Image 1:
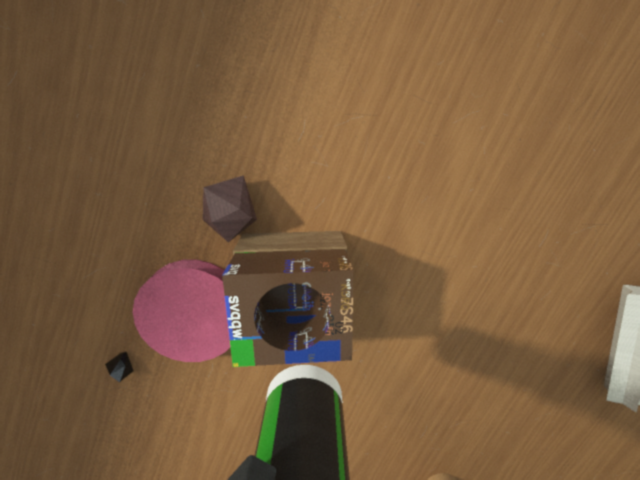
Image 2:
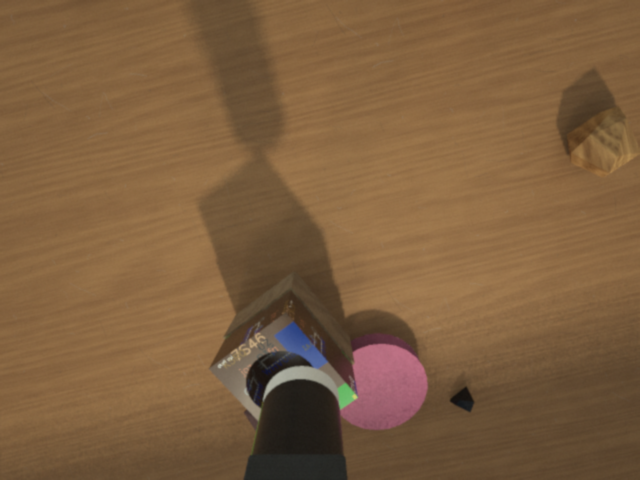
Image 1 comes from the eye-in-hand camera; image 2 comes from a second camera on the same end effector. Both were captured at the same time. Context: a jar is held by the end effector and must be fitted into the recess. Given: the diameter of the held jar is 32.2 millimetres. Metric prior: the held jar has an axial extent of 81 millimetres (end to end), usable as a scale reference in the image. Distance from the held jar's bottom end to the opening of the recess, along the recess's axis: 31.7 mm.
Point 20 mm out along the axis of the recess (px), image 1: [291, 340]
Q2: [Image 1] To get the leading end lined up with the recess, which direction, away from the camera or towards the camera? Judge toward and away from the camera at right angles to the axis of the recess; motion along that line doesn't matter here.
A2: Towards
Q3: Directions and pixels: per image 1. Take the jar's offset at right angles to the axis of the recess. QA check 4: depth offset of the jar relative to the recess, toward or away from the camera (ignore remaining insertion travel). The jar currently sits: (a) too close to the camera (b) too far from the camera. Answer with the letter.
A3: b
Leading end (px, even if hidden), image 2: [301, 395]
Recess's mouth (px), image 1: [292, 318]
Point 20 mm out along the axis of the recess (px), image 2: [277, 408]
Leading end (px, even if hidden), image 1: [304, 393]
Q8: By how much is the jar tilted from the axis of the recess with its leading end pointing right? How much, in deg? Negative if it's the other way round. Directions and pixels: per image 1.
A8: +3
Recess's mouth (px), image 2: [282, 383]
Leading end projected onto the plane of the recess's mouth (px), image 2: [304, 356]
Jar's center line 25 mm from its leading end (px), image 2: [298, 442]
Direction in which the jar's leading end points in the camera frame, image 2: [-0.03, -0.28, 0.96]
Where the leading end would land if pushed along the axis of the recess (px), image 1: [304, 350]
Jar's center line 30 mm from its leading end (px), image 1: [301, 452]
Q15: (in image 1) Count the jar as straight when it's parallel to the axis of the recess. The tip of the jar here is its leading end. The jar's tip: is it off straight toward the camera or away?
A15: Away, by 2°.
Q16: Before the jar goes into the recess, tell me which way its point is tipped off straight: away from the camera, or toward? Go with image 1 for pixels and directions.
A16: Away
